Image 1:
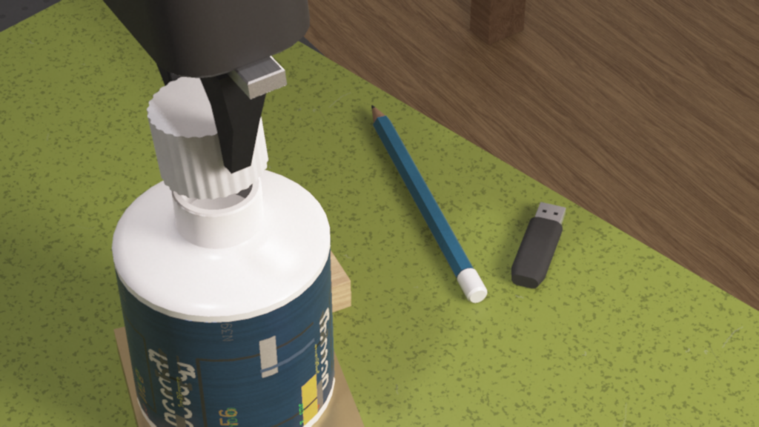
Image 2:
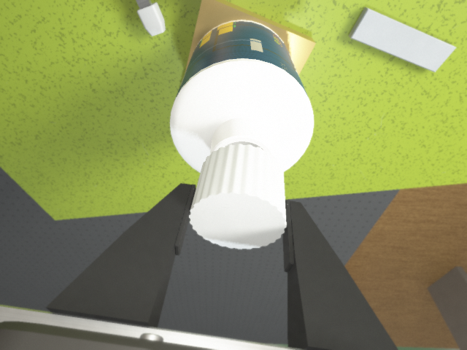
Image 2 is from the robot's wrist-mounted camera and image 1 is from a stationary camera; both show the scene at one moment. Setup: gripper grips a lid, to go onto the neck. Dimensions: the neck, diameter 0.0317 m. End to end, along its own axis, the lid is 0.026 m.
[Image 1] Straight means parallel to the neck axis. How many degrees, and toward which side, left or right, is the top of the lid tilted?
4 degrees, left

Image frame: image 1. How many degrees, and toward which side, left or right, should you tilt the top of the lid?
4 degrees, right
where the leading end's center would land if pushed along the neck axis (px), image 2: [241, 163]
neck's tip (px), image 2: [241, 163]
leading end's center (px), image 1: [214, 165]
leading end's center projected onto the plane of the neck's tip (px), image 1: [216, 185]
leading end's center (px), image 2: [242, 176]
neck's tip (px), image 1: [216, 185]

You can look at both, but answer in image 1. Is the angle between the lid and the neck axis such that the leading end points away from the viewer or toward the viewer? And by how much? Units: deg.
toward, 3 degrees

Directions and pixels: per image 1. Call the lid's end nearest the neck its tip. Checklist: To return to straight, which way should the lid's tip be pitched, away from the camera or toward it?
The tip should be pitched 3° away from the camera.
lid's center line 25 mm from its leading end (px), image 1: [203, 107]
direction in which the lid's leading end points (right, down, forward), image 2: [0.10, -0.70, 0.70]
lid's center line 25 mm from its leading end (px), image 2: [237, 221]
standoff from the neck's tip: 9 mm
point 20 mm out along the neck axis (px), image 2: [242, 193]
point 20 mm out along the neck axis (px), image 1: [211, 141]
